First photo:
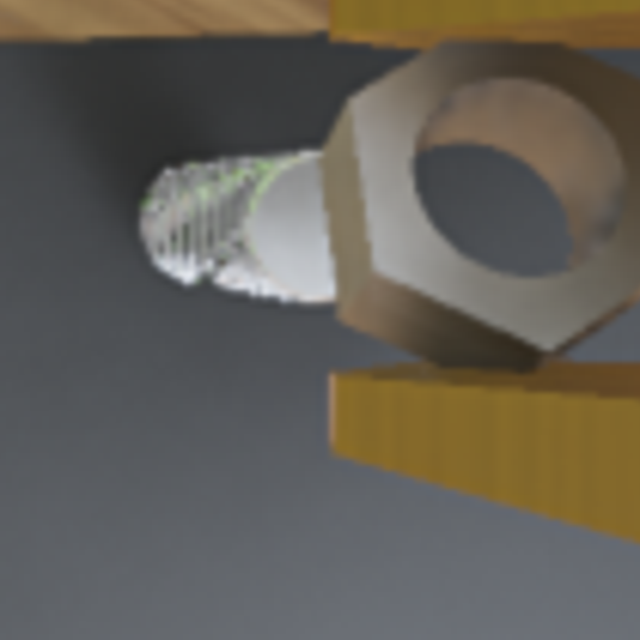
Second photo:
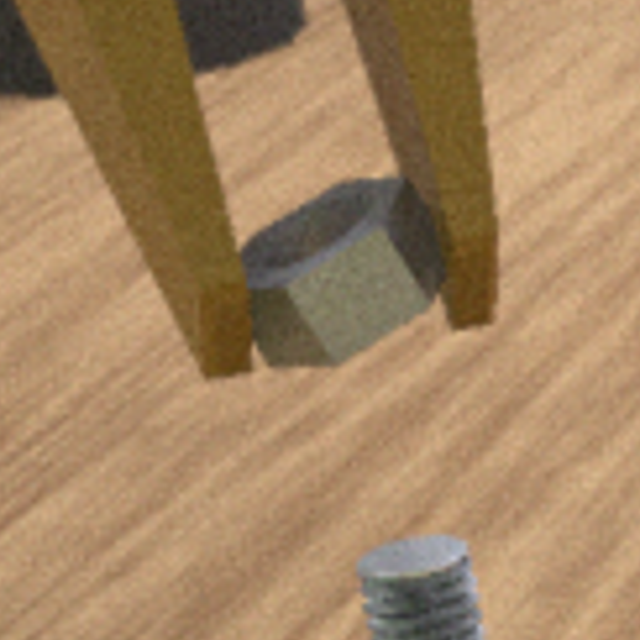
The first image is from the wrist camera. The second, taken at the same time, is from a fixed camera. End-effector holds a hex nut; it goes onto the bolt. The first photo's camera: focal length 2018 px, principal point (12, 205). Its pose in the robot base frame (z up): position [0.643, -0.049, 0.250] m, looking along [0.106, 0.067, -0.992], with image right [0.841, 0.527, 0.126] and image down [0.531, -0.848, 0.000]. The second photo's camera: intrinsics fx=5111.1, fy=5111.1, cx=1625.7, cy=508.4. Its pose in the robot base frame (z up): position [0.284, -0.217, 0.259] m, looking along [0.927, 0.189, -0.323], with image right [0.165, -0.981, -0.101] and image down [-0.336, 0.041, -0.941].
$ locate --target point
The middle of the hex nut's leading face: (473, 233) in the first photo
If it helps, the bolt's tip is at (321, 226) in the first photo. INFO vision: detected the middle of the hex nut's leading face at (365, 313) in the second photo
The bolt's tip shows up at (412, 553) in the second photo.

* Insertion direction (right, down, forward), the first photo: [-0.13, 0.00, 0.99]
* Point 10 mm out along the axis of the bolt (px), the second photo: (391, 444)

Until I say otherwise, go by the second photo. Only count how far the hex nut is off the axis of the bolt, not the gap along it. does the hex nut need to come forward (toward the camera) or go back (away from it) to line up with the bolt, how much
forward, 2.4 mm

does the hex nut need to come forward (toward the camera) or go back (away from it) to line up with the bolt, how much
forward, 2.4 mm

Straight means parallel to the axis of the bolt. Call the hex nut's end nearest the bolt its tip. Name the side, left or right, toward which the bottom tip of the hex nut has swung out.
right

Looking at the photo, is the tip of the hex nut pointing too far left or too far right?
It's pointing too far right.
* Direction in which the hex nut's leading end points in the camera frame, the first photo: [-0.06, 0.36, 0.93]
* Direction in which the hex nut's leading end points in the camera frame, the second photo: [0.40, 0.79, 0.47]
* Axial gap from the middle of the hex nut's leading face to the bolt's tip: 21.2 mm
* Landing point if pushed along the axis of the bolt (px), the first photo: (357, 229)
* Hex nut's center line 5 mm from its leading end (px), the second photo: (334, 266)
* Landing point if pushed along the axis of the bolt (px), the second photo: (409, 546)
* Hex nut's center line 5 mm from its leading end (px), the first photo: (499, 200)
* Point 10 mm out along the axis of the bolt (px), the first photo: (368, 228)

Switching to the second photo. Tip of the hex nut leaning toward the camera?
No

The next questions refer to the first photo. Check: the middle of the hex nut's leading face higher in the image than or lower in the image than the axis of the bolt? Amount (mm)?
0.0 mm
